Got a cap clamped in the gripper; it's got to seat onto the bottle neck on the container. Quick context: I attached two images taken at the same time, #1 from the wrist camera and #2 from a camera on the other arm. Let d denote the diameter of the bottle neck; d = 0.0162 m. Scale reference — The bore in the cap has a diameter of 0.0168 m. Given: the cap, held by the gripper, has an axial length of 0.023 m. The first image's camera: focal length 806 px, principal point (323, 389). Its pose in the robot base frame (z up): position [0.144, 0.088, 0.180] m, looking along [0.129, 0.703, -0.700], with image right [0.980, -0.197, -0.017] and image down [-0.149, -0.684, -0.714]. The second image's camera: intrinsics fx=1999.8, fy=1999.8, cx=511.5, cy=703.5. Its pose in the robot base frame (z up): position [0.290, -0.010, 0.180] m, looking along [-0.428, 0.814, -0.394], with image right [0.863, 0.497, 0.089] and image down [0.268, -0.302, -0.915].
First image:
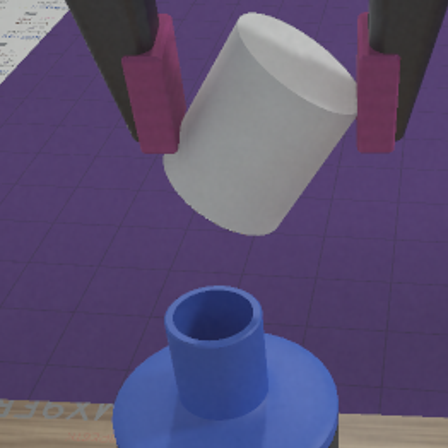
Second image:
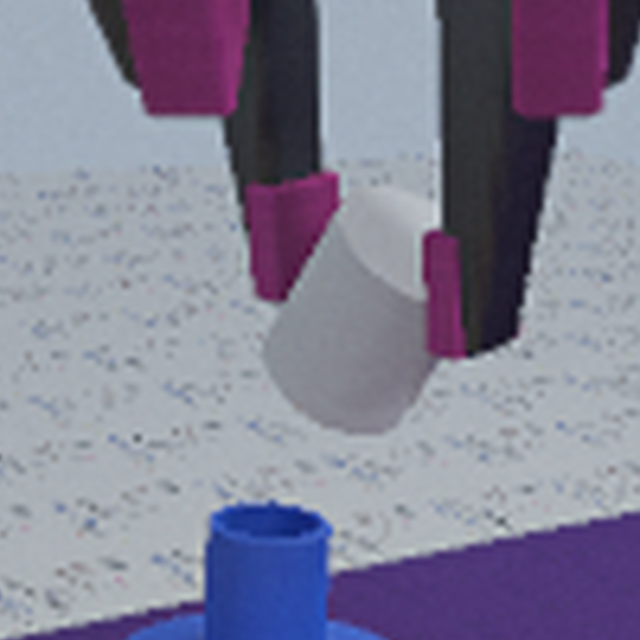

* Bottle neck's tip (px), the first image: (213, 314)
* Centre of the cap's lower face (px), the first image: (223, 188)
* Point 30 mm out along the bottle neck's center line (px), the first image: (188, 146)
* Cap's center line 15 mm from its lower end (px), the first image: (271, 111)
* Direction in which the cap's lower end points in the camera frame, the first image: [-0.54, 0.59, 0.60]
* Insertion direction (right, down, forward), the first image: [0.02, 0.71, 0.70]
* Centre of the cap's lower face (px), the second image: (334, 377)
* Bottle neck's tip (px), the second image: (269, 521)
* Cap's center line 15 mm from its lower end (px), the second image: (385, 294)
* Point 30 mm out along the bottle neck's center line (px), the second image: (279, 292)
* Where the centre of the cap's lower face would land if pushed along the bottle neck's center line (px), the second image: (326, 517)
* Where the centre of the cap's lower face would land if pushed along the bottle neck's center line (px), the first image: (234, 286)

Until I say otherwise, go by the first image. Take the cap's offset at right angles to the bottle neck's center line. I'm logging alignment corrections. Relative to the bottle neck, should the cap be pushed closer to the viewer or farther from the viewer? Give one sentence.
It should be pushed closer to the viewer.

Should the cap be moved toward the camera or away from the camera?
toward the camera

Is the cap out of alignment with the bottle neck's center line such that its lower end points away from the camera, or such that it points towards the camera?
Away

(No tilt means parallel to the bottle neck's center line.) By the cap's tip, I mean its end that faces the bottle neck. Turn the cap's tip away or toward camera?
toward

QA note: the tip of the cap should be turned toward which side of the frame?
Right

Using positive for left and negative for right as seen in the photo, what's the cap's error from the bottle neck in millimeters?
-4.1 mm
